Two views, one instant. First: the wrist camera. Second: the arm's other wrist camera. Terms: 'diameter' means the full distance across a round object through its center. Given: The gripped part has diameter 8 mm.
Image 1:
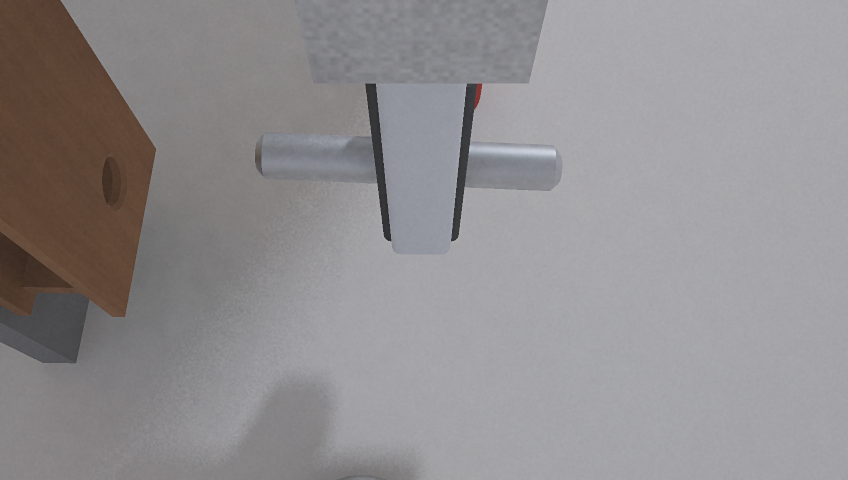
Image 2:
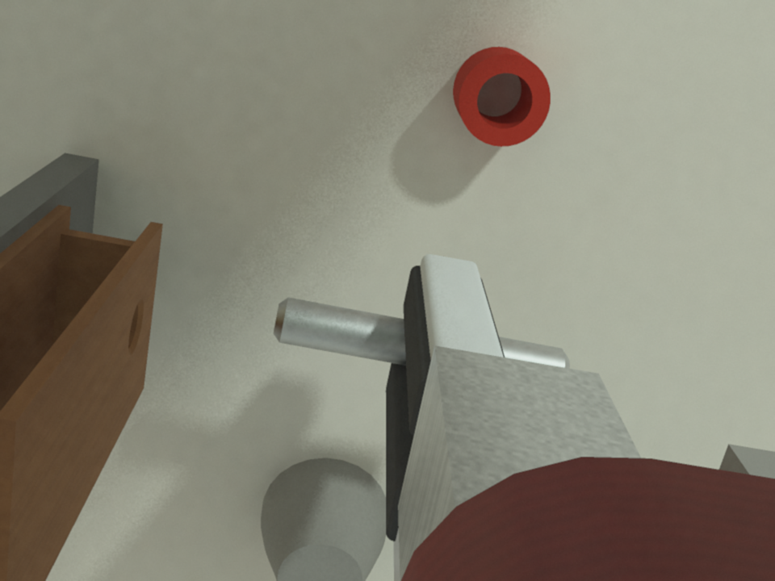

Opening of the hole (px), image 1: (115, 181)
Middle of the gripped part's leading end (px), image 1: (258, 155)
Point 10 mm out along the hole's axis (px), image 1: (174, 182)
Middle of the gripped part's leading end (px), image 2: (276, 318)
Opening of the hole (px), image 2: (136, 326)
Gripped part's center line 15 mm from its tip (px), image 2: (361, 334)
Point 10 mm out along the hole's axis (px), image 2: (194, 336)
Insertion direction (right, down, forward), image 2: [-0.98, -0.18, -0.08]
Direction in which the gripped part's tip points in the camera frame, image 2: [-0.98, -0.19, -0.11]
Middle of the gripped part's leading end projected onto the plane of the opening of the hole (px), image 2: (140, 294)
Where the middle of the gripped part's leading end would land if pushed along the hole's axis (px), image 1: (122, 152)
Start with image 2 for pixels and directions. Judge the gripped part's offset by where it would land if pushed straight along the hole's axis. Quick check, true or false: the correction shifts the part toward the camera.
False
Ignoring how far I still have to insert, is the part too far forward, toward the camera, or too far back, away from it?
It's too far forward.
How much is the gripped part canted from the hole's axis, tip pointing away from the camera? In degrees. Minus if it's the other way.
-1
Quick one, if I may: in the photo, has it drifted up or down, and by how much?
Up, 5 mm
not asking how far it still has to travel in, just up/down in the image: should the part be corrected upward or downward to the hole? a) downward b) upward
a
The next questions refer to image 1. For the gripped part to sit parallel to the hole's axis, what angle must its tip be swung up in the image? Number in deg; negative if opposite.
-1
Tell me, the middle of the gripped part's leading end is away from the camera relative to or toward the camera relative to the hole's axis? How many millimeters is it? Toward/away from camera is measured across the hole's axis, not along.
3 mm away
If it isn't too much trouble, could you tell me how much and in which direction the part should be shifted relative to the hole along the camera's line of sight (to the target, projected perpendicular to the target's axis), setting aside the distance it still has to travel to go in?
3 mm toward the camera
